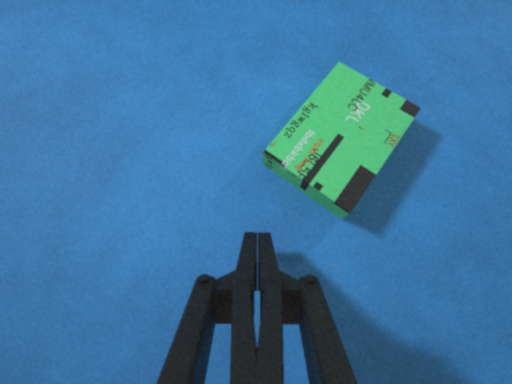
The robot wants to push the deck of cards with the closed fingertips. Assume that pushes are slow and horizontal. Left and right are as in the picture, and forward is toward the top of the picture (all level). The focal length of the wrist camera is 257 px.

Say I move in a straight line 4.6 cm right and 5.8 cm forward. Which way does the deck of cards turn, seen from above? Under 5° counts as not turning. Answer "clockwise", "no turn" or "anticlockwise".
no turn
